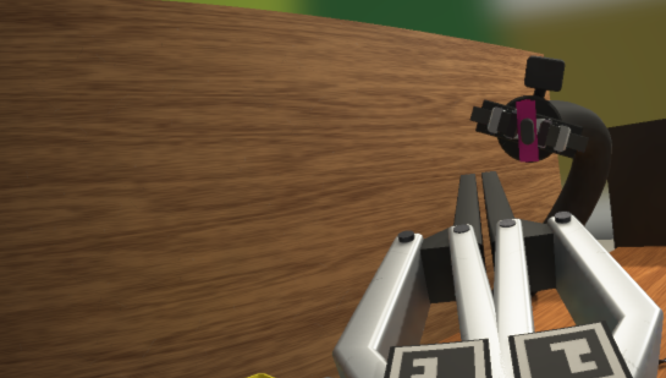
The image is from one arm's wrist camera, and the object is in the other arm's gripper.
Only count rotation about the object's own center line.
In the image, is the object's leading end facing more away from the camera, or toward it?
toward

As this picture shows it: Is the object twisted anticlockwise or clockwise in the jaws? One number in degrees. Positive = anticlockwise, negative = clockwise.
19

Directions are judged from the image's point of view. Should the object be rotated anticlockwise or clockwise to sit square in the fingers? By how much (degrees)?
clockwise, 19 deg
